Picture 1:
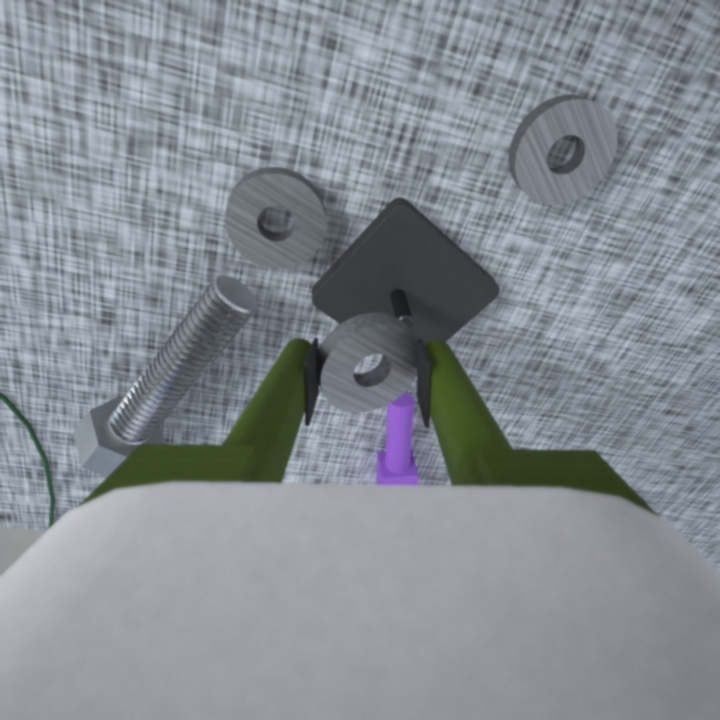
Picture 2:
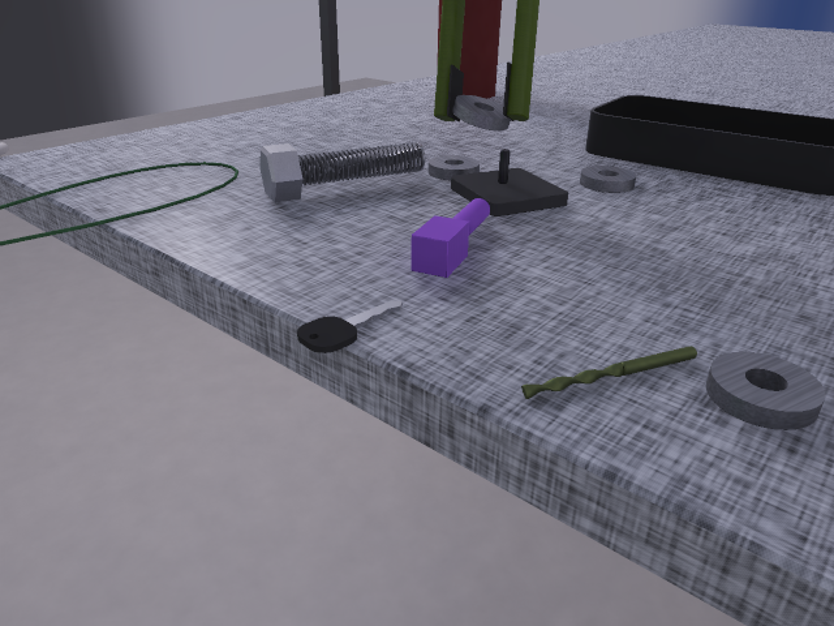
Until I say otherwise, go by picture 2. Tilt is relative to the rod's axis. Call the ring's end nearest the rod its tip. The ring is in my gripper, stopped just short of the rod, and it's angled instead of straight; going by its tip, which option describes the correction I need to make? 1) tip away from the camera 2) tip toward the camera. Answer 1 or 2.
2
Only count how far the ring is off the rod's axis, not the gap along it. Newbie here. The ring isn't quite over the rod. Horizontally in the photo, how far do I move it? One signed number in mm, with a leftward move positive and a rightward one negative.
-16.9 mm
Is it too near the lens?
No
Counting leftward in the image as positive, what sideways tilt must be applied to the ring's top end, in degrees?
14.7°
